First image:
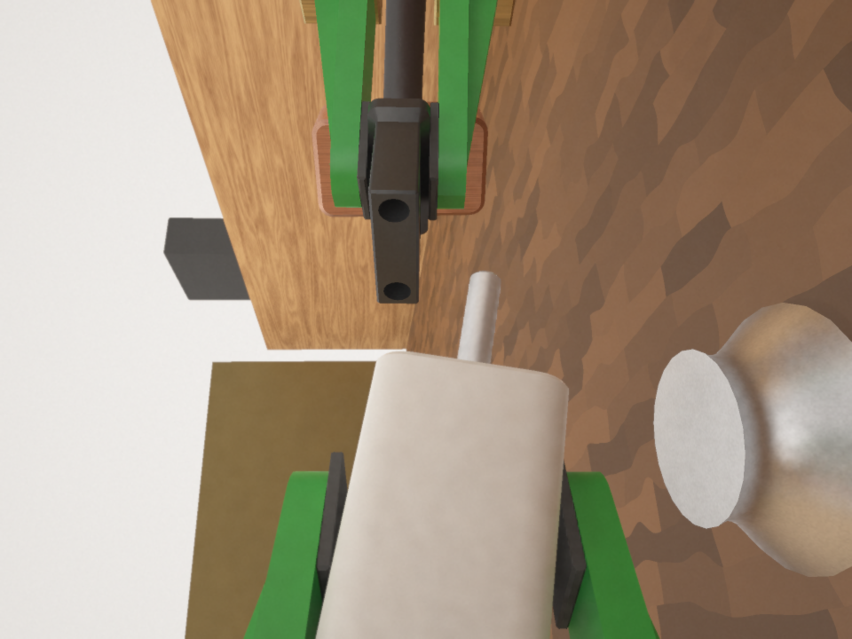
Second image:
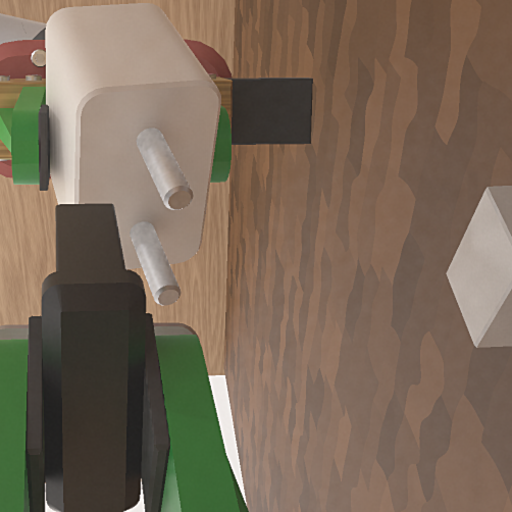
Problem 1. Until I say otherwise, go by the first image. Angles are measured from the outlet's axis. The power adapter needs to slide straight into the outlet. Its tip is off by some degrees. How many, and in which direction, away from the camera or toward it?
13 degrees, toward the camera.

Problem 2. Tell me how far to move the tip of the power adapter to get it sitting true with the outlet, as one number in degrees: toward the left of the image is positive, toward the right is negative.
9°

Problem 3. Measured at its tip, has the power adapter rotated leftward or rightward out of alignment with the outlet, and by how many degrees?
Rightward, 9°

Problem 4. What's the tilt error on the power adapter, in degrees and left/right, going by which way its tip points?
9° right

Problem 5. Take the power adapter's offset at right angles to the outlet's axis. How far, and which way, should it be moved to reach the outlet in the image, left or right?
13.7 mm left

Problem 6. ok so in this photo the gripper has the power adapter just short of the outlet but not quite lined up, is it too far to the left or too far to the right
too far to the right
